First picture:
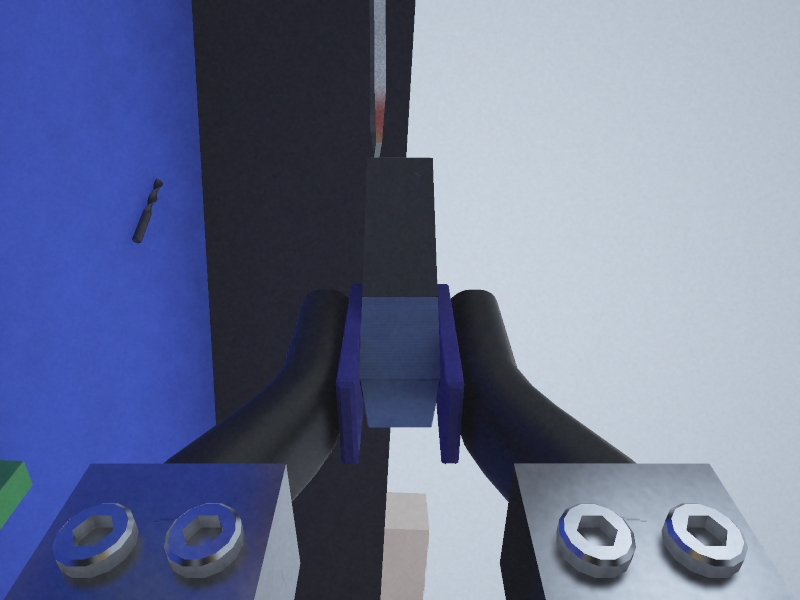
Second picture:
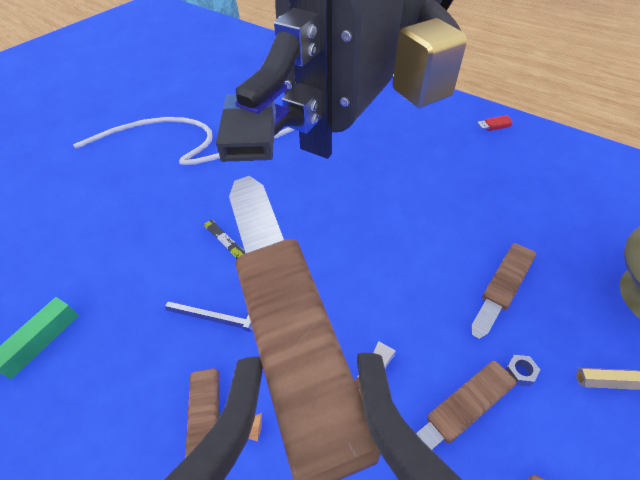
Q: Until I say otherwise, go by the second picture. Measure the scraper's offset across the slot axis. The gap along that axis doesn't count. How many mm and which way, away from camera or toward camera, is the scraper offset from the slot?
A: 3.9 mm away from the camera.
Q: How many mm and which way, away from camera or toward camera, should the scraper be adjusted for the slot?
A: 3.9 mm toward the camera.
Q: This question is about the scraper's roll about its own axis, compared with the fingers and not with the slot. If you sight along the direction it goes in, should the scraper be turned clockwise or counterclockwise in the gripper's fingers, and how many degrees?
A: Clockwise, 6 degrees
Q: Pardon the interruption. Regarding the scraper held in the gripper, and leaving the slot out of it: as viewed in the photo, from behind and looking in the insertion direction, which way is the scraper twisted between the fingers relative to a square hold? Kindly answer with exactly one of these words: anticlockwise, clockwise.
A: anticlockwise
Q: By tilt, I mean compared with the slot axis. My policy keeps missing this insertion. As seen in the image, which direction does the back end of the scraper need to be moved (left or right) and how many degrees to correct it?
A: Left, 17 degrees
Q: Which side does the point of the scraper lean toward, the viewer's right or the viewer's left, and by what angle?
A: The viewer's left, 17°
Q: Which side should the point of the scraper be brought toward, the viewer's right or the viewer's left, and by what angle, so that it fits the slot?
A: The viewer's right, 17°
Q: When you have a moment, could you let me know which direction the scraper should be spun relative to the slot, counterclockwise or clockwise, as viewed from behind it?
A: Clockwise
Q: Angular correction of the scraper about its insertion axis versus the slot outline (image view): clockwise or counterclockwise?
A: clockwise
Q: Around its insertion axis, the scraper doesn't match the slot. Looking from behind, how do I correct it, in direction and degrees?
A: Clockwise by 6°
